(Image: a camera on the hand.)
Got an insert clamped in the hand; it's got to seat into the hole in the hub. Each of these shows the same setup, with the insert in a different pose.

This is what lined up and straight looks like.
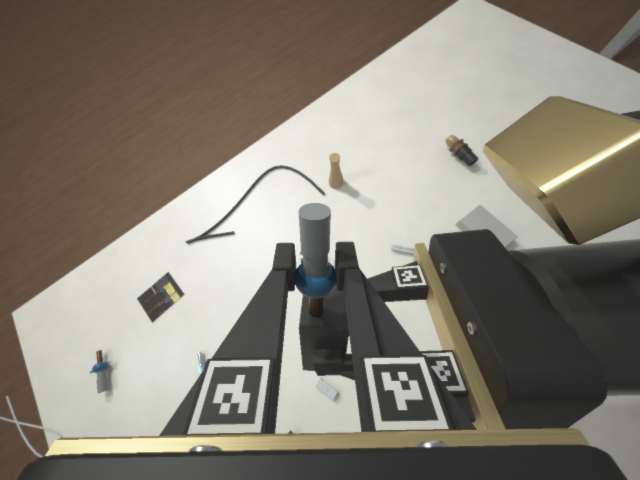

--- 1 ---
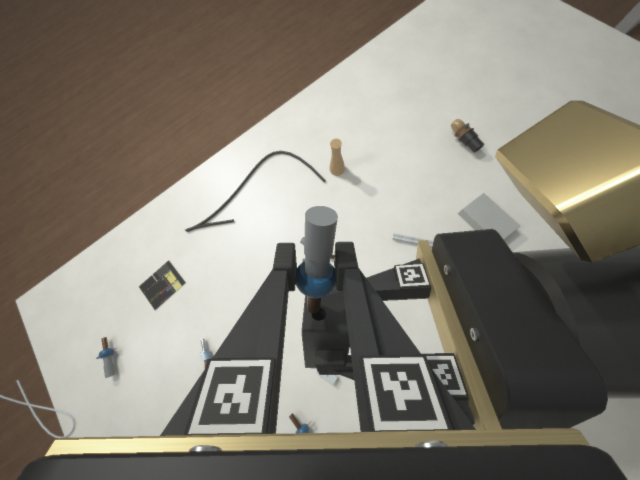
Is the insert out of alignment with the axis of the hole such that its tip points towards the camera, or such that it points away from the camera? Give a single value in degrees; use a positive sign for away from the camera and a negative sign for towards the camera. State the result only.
0
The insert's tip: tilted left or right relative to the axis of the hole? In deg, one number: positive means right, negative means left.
-4
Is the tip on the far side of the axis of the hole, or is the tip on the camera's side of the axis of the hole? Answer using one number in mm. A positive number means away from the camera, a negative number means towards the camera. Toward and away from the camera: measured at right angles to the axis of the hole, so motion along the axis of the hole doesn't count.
3.1
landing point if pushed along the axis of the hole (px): (313, 308)
